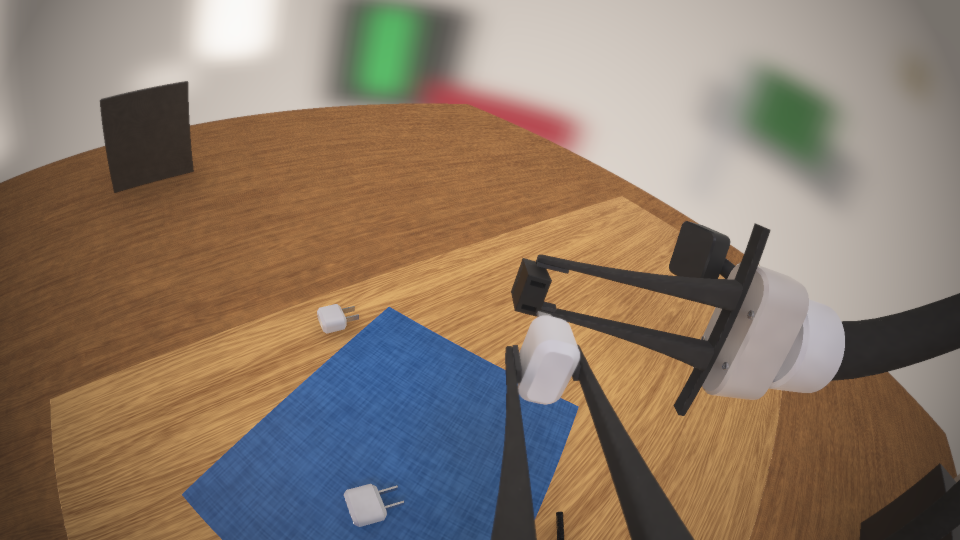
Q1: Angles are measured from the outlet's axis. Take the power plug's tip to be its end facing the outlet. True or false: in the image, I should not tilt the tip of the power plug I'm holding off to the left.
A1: False

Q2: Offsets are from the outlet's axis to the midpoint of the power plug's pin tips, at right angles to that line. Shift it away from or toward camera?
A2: Toward

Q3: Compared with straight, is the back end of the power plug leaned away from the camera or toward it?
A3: Toward the camera

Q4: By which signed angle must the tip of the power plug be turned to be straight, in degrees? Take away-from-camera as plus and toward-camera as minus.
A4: -2°

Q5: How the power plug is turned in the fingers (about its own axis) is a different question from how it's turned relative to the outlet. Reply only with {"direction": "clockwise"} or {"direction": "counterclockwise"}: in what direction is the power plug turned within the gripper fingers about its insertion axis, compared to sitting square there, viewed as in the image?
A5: {"direction": "clockwise"}

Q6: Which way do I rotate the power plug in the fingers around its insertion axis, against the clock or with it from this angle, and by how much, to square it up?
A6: Against the clock, 17°

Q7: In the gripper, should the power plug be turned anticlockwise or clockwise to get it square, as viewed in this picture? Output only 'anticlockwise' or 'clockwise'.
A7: anticlockwise
